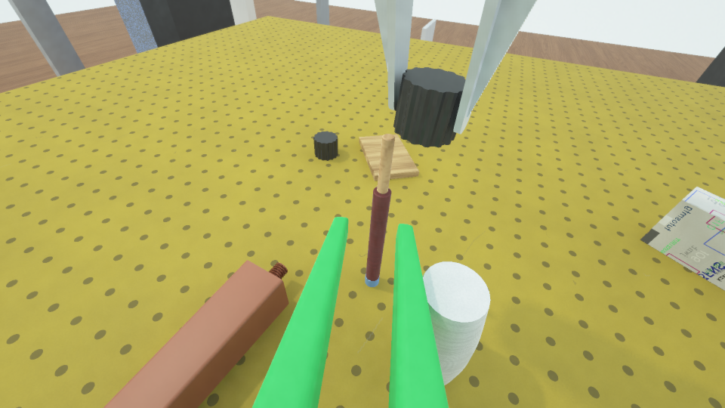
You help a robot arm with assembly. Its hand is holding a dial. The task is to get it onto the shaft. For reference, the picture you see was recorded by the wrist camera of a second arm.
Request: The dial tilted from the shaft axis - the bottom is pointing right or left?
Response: Left
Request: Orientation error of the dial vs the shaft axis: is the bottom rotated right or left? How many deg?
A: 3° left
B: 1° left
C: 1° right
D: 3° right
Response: A
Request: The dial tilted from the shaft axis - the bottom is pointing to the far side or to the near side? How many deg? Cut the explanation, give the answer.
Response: Near side, 1°
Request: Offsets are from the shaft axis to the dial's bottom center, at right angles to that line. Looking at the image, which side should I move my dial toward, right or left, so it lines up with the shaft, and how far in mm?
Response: Left, 14 mm
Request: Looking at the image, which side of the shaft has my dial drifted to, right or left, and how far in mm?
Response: Right, 14 mm
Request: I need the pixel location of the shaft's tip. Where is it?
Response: (388, 136)
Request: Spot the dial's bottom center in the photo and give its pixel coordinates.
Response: (423, 131)
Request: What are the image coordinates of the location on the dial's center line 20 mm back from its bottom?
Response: (436, 82)
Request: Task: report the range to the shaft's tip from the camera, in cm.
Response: 13.3 cm
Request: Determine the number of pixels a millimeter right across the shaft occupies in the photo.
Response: 2.3
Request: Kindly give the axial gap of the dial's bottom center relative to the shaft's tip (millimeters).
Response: 6 mm
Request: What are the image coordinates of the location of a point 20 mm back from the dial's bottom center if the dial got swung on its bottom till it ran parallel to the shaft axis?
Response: (433, 82)
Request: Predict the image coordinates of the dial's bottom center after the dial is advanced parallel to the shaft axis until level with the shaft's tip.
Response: (421, 143)
